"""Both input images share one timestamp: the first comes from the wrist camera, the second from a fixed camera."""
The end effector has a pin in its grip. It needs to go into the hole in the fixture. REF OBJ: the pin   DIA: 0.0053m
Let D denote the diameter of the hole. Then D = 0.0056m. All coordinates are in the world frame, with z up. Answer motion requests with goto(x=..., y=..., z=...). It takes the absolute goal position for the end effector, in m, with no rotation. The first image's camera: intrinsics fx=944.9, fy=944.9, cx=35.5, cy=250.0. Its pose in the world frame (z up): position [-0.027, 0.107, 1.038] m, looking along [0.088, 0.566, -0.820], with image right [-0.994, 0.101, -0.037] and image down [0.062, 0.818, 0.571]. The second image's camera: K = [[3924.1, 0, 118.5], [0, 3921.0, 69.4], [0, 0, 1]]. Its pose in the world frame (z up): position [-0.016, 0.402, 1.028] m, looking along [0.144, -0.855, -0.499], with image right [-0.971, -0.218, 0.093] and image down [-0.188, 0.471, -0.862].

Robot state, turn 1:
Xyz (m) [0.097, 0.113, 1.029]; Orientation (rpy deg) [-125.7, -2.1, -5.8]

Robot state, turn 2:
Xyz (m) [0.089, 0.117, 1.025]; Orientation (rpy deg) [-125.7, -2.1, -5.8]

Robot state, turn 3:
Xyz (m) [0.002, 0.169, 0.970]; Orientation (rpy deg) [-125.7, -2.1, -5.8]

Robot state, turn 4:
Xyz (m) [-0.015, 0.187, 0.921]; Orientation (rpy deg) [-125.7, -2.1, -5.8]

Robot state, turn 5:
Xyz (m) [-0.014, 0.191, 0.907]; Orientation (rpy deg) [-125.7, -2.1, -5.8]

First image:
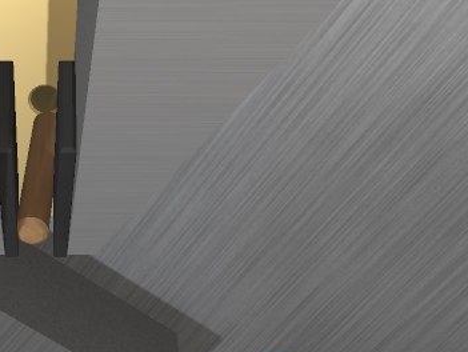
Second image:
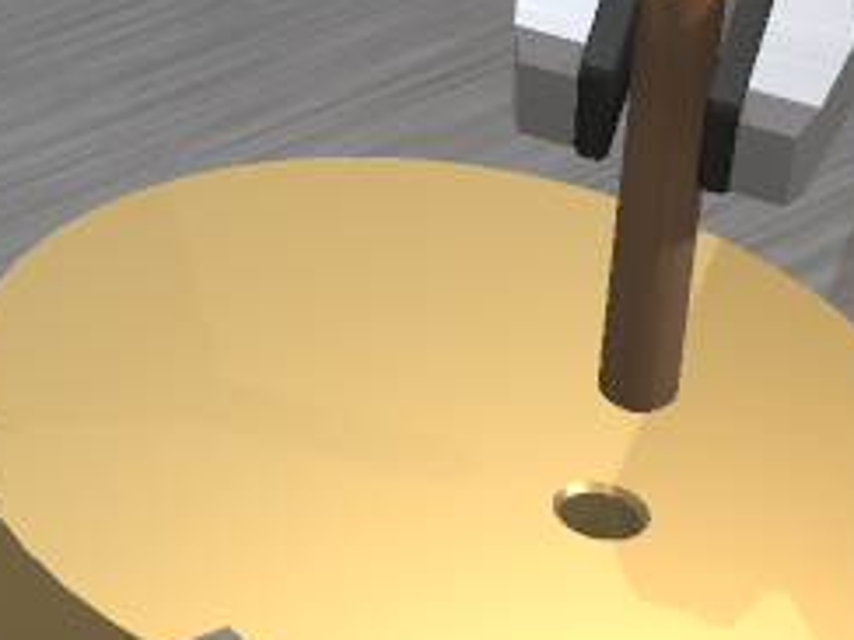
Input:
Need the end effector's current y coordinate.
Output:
0.191

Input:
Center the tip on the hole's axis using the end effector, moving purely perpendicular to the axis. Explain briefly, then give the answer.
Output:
Now at [-0.014, 0.191, 0.907]
Move by [0.001, 0.000, 0.000]
x: -0.014 + 0.001 = -0.013
y: 0.191 + 0.000 = 0.191
z: 0.907 + 0.000 = 0.907
So: goto(x=-0.013, y=0.191, z=0.907)
